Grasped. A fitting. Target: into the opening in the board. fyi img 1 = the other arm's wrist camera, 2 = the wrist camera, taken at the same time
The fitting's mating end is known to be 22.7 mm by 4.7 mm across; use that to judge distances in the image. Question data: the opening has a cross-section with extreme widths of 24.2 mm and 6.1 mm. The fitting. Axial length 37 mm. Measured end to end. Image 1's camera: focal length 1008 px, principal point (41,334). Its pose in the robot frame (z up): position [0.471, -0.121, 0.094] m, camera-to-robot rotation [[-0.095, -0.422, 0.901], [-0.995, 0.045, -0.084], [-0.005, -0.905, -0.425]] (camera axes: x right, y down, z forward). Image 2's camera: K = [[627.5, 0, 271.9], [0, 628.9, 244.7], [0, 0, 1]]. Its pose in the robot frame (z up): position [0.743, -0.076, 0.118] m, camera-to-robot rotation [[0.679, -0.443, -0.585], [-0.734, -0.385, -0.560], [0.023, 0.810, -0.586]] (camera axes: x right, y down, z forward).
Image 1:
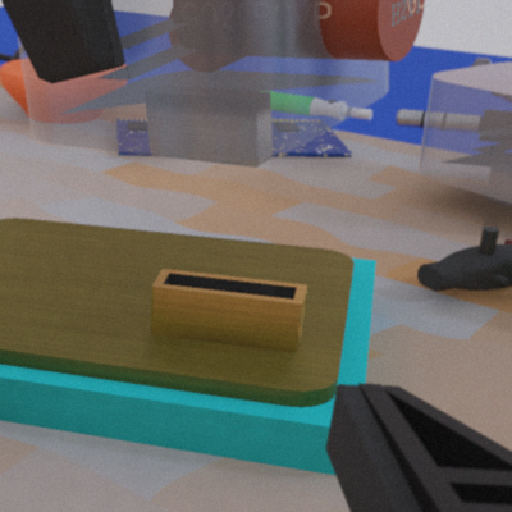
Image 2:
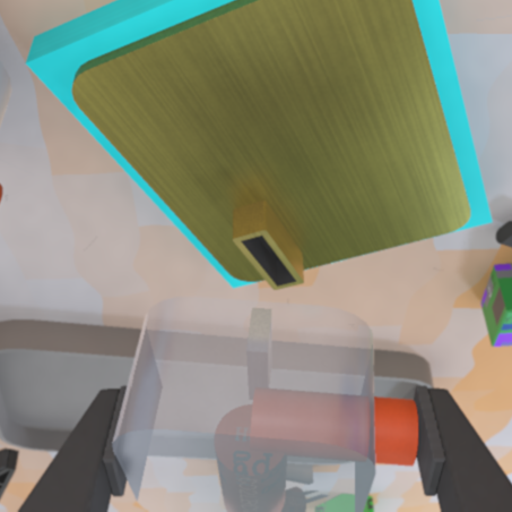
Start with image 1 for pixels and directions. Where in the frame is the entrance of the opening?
(229,285)
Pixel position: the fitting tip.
(209,157)
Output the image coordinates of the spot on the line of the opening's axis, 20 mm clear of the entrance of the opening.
(237,182)
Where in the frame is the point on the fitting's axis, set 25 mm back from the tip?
(200,13)
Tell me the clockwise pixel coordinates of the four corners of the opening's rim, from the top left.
(169,272), (297,287), (293,299), (162,284)
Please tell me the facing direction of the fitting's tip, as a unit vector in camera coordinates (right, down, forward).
[0.14, 0.88, 0.45]
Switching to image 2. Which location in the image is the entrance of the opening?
(270,262)
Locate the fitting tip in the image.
(262,333)
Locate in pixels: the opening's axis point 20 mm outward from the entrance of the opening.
(271,327)
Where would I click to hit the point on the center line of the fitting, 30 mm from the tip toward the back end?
(249,454)
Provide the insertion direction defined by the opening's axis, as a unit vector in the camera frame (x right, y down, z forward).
[-0.02, -0.81, 0.59]
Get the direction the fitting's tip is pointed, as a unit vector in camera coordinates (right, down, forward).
[0.09, -0.76, 0.65]
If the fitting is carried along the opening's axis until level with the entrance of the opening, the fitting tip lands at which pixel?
(261,252)
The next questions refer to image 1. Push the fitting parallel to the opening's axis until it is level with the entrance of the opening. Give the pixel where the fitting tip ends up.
(201,282)
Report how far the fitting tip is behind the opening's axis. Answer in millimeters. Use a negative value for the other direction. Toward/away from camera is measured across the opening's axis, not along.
0.6
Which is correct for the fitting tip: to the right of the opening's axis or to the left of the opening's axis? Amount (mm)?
Left, 5.3 mm
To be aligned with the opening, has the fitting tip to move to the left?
No
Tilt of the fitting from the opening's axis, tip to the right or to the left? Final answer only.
Right
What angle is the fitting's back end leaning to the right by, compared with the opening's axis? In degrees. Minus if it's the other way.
-7
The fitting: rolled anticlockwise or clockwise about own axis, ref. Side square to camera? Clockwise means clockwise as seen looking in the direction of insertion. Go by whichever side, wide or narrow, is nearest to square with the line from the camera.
Clockwise
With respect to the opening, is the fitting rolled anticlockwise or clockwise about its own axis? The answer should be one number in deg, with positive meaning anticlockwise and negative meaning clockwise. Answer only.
-23
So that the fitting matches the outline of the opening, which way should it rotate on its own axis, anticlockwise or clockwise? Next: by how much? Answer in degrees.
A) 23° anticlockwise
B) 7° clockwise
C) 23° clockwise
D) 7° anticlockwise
A
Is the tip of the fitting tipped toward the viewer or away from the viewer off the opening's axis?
Away
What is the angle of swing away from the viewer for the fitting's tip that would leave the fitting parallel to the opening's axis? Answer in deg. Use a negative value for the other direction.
-3
